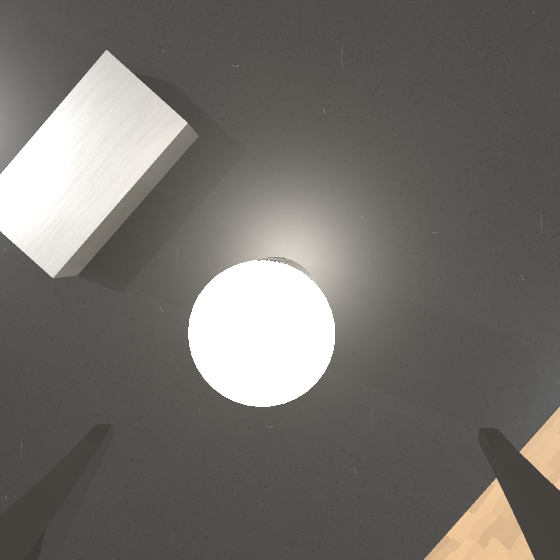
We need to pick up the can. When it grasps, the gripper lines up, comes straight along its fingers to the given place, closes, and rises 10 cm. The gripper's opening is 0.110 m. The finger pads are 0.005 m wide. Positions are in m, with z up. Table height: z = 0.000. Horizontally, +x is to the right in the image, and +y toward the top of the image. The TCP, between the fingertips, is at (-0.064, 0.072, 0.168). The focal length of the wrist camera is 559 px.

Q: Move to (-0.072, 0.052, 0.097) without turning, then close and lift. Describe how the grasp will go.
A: The fingers miss it, and close on air.

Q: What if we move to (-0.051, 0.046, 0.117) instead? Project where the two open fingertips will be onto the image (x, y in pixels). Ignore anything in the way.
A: (189, 452) and (469, 456)

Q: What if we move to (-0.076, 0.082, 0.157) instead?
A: (89, 388) and (431, 391)

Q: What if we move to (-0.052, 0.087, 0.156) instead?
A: (161, 373) and (505, 375)
